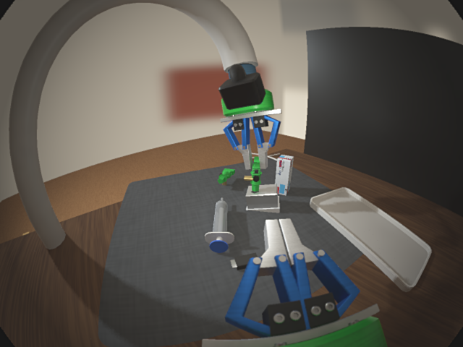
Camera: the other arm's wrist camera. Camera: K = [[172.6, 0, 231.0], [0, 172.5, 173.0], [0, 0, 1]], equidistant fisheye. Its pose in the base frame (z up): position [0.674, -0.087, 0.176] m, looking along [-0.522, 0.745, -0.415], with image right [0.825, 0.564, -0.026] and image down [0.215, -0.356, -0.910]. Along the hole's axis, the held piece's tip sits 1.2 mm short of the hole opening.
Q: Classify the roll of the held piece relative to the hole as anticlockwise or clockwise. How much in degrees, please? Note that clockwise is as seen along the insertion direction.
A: Can't tell exactly from this view: probably between 16° clockwise and 49° anticlockwise. A closer look or another angle would help.

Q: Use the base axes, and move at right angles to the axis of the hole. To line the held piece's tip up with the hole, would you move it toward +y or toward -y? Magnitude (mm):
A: Can't tell exactly from this view: probably between 7 mm -y and 4 mm +y. A closer look or another angle would help.

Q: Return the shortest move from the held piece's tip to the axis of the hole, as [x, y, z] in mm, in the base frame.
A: [0.7, -2.3, 0.0]

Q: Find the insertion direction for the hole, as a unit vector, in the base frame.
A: [0.15, 0.06, -0.99]

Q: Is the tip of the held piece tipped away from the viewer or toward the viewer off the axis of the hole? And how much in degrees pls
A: 2° away

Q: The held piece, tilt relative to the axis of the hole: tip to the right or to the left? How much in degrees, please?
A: 10° left

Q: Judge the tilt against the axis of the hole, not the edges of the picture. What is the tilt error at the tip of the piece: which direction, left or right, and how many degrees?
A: Left, 10°

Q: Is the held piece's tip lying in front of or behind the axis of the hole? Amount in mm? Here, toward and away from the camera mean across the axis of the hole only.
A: Can't tell exactly from this view: probably between 0 mm and 15 mm behind. A closer look or another angle would help.

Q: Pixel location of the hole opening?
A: (255, 191)

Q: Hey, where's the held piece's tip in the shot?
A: (255, 189)

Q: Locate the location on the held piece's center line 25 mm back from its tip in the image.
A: (256, 176)

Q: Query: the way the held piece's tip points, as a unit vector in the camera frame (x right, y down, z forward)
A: [0.01, 0.91, 0.41]

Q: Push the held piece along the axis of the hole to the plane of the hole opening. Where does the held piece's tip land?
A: (255, 190)

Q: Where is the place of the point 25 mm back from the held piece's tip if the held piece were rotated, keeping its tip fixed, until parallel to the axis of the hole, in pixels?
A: (253, 176)
